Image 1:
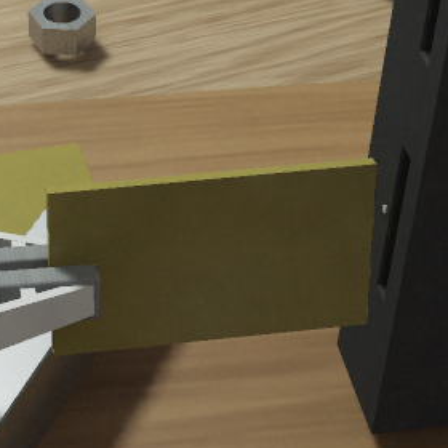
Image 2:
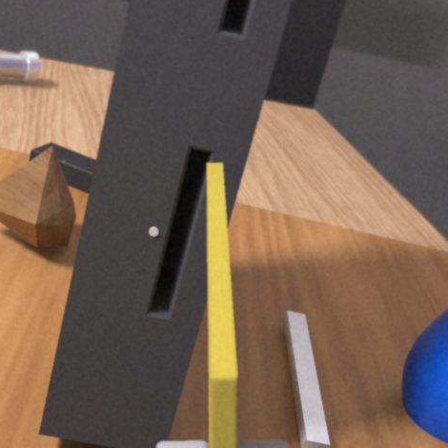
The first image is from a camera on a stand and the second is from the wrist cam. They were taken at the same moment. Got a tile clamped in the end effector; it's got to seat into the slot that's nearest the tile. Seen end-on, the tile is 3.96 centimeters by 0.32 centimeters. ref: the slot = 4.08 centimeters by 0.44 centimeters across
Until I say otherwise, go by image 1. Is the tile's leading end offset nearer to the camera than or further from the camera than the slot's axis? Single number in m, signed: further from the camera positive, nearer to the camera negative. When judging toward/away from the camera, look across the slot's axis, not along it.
-0.0070
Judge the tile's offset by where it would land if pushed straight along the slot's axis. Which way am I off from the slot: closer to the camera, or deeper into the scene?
Closer to the camera.
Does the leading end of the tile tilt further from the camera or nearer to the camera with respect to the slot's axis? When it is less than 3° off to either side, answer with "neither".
neither
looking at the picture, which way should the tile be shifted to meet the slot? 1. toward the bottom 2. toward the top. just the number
2
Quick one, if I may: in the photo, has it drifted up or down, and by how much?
Down, 3.4 mm
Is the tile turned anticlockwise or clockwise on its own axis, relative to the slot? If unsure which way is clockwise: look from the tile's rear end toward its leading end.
anticlockwise
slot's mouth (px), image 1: (393,225)
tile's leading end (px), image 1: (369,242)
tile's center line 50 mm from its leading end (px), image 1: (145,264)
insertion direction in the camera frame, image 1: [0.99, -0.09, 0.11]
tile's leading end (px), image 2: (215,250)
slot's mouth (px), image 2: (179,236)
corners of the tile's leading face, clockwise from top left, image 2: (206,162), (222,162), (222,331), (208,331)
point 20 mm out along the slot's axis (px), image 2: (176,281)
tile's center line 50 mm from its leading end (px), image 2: (219,403)
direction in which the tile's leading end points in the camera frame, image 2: [-0.05, -0.36, 0.93]
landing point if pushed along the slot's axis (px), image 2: (214,234)
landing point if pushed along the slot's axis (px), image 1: (404,239)
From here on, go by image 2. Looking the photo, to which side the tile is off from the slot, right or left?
Right
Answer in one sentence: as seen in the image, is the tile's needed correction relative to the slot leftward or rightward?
Its needed correction is leftward.
